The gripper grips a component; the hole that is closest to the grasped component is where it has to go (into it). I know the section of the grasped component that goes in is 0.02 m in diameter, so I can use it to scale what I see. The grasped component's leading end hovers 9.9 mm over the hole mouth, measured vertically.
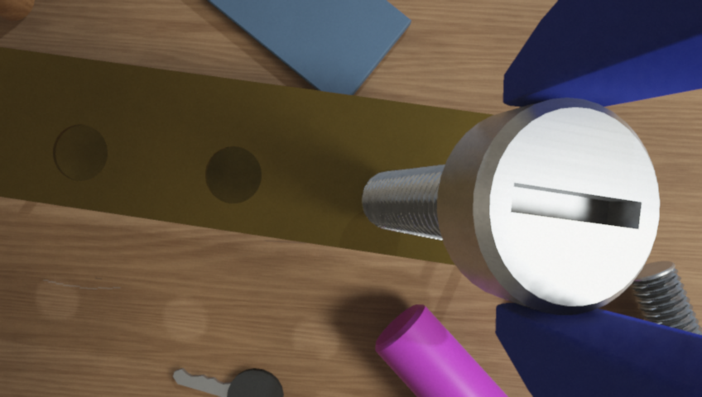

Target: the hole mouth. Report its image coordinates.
[390, 197]

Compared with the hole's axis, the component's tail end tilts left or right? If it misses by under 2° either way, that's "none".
right

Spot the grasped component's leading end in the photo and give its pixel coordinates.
[388, 200]

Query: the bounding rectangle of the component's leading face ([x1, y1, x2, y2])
[362, 173, 413, 227]

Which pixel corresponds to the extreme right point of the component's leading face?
[413, 200]

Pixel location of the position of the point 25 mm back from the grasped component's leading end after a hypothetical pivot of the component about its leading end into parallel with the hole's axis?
[389, 202]

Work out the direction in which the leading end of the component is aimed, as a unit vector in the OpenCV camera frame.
[-0.27, -0.01, 0.96]

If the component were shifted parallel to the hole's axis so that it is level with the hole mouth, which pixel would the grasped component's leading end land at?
[388, 199]

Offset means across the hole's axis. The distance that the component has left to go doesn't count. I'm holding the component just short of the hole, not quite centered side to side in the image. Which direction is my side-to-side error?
Leftward.

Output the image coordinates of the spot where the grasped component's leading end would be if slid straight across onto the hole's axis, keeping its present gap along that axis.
[391, 198]

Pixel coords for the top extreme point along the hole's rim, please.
[390, 169]

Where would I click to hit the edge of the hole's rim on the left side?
[361, 197]

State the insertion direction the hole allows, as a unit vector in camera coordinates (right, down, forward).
[0.05, -0.02, 1.00]

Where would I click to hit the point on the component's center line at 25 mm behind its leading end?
[416, 201]

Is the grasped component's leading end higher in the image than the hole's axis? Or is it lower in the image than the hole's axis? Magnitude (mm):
0.7 mm lower

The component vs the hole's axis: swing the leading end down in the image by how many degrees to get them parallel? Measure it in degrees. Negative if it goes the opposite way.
-1
